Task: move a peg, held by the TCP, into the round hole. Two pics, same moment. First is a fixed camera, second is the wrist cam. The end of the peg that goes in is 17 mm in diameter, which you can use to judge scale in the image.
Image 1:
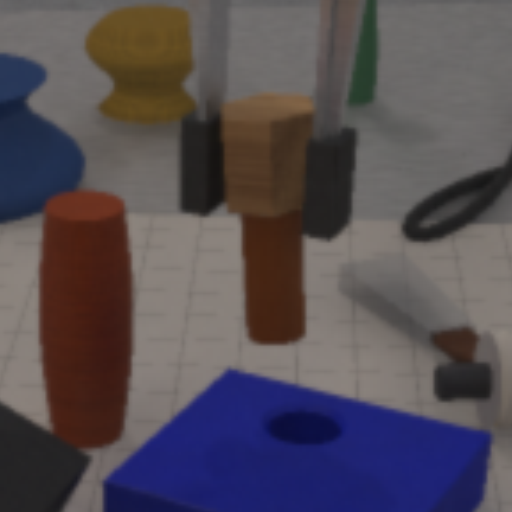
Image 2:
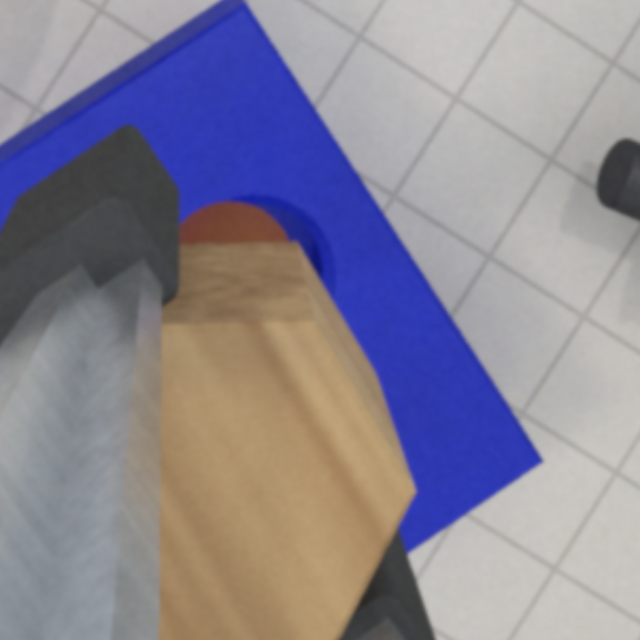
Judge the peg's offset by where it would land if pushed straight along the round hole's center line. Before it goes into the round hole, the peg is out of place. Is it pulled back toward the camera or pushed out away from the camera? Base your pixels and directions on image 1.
Pushed out
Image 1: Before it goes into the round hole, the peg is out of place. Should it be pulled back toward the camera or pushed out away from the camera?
Pulled back
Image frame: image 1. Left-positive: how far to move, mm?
-9.6 mm
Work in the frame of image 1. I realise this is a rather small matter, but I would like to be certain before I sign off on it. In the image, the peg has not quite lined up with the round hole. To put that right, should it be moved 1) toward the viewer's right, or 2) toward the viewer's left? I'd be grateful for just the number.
1
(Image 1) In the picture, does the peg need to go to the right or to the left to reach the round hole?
It needs to go to the right.
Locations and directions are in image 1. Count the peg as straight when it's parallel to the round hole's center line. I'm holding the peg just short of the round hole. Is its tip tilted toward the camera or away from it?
Toward the camera.
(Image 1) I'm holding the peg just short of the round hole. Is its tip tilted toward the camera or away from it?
Toward the camera.
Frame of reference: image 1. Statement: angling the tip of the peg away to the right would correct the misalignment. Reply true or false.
false
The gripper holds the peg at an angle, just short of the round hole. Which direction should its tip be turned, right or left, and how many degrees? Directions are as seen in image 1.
Left, 5.1 degrees
